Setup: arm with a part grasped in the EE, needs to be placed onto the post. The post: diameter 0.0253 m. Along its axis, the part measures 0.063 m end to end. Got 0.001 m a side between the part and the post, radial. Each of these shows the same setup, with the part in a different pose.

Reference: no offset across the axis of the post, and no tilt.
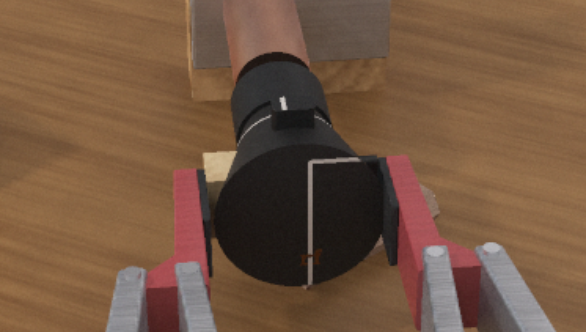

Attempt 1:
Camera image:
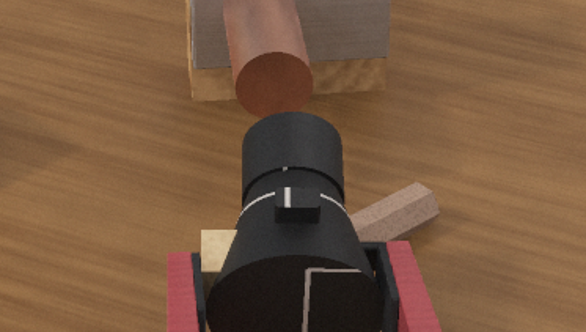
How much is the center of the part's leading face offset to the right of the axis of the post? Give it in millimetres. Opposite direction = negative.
1.7

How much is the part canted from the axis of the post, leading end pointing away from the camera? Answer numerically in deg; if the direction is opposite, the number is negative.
-12

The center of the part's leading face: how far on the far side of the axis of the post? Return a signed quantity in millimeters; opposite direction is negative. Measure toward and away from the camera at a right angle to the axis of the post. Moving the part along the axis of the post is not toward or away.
-3.6

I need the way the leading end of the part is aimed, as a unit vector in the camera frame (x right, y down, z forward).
[0.01, -0.71, 0.70]

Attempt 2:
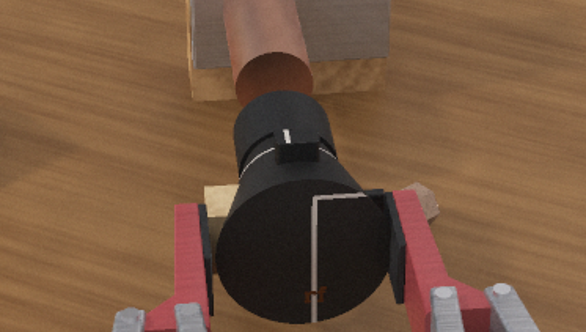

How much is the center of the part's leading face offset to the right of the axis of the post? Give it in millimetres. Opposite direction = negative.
-0.6

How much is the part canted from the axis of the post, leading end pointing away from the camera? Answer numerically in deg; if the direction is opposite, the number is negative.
0

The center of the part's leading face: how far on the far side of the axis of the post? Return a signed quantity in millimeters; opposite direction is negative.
0.2

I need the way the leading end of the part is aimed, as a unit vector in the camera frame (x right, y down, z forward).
[-0.07, -0.53, 0.85]

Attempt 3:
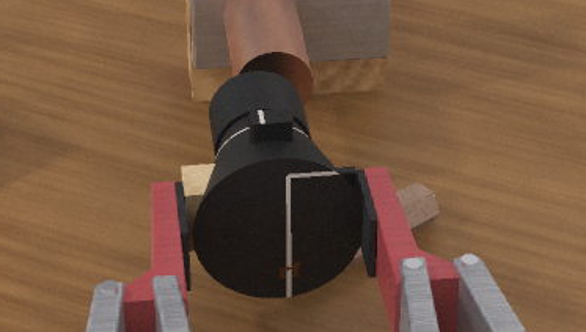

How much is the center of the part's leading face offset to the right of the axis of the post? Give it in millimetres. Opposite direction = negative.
-7.3

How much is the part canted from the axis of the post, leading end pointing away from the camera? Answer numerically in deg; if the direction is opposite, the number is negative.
-1

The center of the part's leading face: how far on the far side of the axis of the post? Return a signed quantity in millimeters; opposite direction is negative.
0.7

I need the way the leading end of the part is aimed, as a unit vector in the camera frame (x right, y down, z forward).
[-0.09, -0.54, 0.84]

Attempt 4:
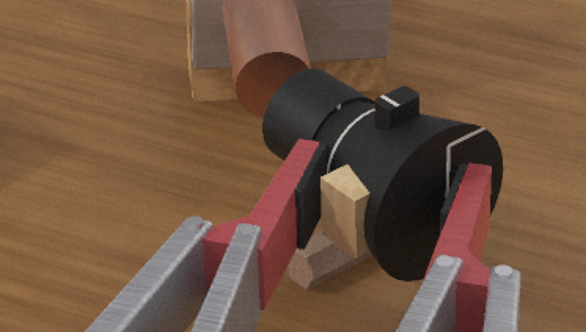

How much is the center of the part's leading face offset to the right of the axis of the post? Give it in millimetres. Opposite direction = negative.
6.2

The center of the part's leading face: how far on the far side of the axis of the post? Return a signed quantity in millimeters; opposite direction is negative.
-3.0

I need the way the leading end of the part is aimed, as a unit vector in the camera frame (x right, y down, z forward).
[-0.60, -0.41, 0.69]
